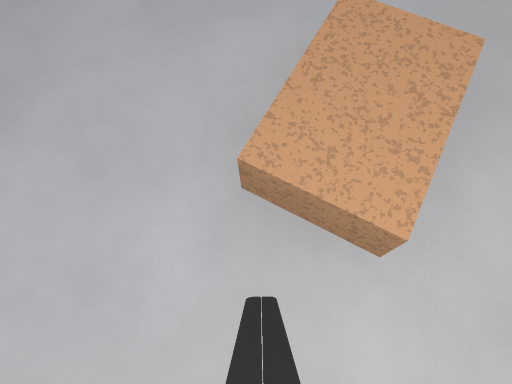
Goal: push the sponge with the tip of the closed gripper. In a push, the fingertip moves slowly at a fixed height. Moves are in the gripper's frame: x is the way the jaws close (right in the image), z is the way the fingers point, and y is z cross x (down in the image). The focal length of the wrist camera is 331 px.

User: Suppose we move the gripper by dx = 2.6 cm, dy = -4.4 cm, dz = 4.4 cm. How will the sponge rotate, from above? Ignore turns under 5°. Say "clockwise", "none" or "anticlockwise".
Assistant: clockwise
